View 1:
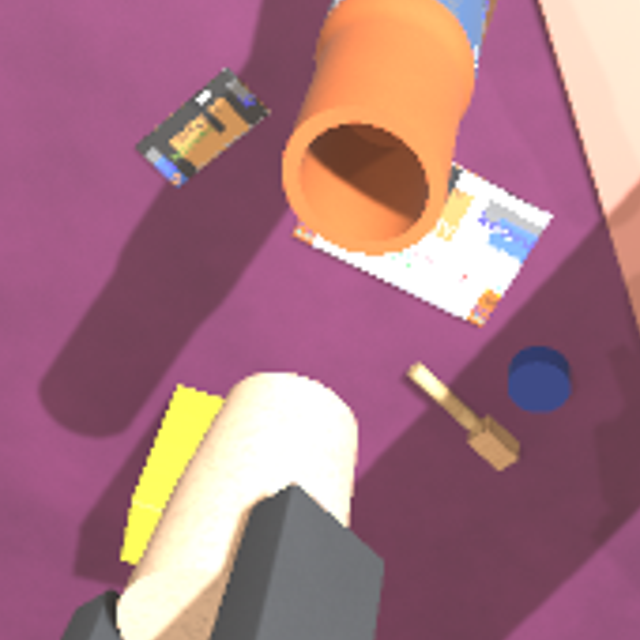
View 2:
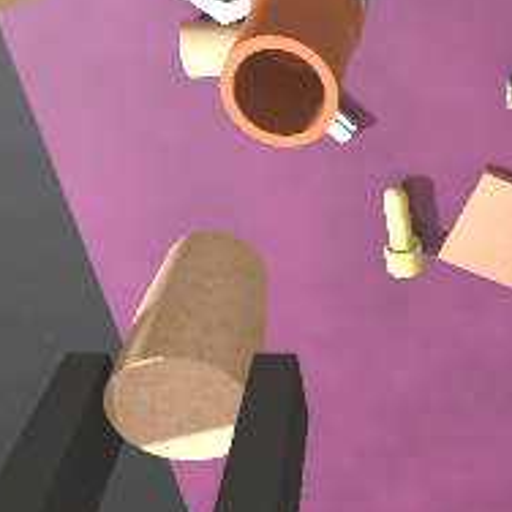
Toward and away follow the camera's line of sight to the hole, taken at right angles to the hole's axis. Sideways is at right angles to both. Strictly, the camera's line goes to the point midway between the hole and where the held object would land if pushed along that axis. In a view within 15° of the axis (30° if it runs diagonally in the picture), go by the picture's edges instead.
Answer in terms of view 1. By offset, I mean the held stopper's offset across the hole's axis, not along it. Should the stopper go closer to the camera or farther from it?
Farther

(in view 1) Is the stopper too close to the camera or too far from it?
Too close

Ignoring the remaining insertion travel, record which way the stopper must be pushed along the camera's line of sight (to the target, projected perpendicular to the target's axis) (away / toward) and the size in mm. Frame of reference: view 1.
Away, 1.6 mm

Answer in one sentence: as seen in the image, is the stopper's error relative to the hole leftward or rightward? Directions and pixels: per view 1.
Its error is leftward.

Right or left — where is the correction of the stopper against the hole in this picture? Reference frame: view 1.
Right
